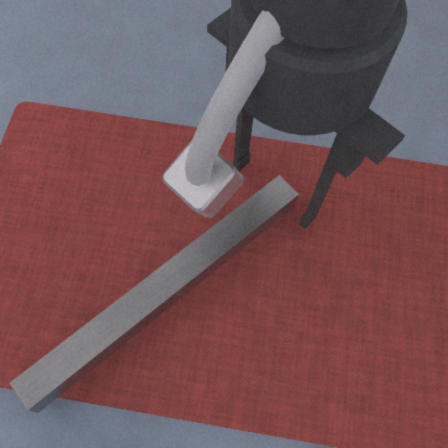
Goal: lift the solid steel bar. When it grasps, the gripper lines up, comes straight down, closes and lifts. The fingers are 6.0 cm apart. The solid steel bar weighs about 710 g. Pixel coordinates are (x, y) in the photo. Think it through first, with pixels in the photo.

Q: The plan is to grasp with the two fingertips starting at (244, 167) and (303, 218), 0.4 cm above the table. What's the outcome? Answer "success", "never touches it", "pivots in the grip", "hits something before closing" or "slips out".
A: Way in: clear.
The fingers overlap it by 1.7 cm from their tips.
Width at the pads: 2.0 cm
Once gripped, the pads press on it head-on.
Weight: about 710 g
Center of mass: (167, 285), 10.7 cm horizontally from the middle of where it's gripped
That's more twist than the pads can resist.
Answer: pivots in the grip
